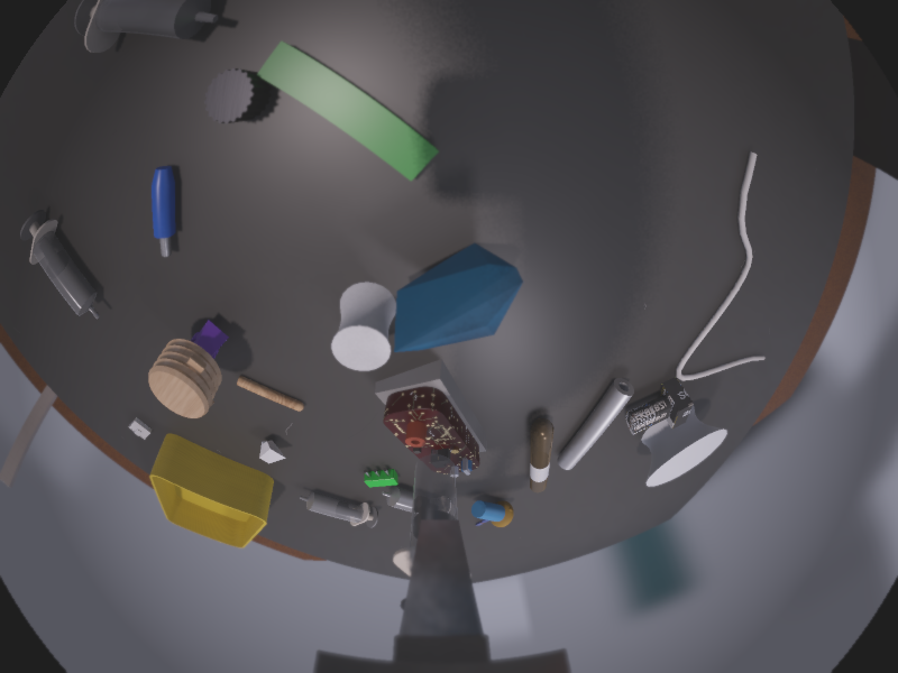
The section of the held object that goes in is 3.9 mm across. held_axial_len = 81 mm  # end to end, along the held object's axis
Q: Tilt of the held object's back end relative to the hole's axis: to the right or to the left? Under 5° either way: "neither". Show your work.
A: Tip at (435, 451)
30 mm back along its center line: (434, 498)
If it were straight, that would be at (432, 507)
The difference has a component of 1.1 px to the right
At about 2.25 px/mm, that's 1.1 / 2.25 = 0.5 mm
Its back end leans asin(0.5 / 30) = 1° that way, so its tip points to the left
So: neither
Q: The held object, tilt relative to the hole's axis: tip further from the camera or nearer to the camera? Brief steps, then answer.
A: If it were straight, the held object would be seen about 63° from end-on
It's seen about 44° from end-on
Its back end leans 63 - 44 = 19° nearer to the camera, so its tip points further from the camera
So: Further
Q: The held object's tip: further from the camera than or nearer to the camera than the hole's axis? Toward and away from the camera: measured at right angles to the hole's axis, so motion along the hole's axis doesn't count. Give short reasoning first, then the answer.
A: Tip at (435, 451), hole at (415, 442)
Gap along the axis ≈ 2.6 mm
Pushed straight in, it lands at (435, 447)
Its miss has a component of 3.3 px further from the camera
Scale that way ≈ 0.91 px/mm
Offset = 3.3 / 0.91 = 3.6 mm
So: Further
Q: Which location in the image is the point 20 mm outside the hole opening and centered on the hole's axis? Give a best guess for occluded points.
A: (412, 479)
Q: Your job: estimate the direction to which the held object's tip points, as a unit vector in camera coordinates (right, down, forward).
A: [-0.03, -0.39, 0.92]
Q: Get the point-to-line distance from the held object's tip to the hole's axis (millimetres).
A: 10.8 mm
